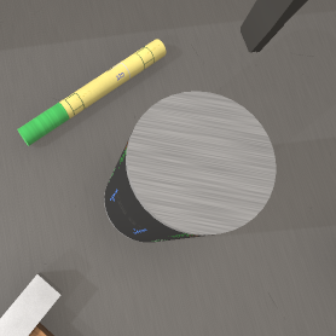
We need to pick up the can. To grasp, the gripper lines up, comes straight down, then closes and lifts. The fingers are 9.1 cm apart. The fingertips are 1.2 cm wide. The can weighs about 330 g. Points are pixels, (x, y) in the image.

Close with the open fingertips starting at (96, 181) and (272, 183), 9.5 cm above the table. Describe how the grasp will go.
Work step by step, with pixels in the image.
Way in: clear.
The fingers overlap it by 2.7 cm from their tips.
Width at the pads: 6.5 cm
Once gripped, the pads press on it head-on.
Weight: about 330 g
Center of mass: (165, 185), 0.5 cm horizontally from the middle of where it's gripped
The pads can hold that.
Answer: It's held firmly, and lifts cleanly.
